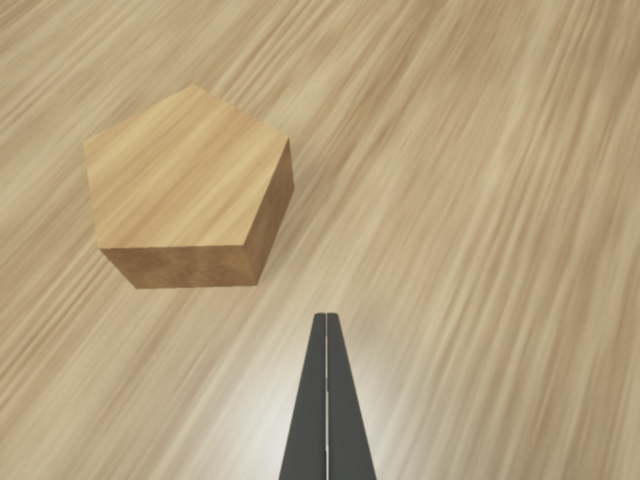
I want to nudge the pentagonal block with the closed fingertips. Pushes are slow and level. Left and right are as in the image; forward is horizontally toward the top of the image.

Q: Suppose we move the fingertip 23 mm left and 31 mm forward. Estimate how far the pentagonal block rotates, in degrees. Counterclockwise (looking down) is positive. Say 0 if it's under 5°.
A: 0

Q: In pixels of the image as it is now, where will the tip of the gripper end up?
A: (243, 220)

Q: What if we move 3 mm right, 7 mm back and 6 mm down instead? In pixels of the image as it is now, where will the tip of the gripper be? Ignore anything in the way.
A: (338, 358)

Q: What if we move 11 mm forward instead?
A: (326, 283)
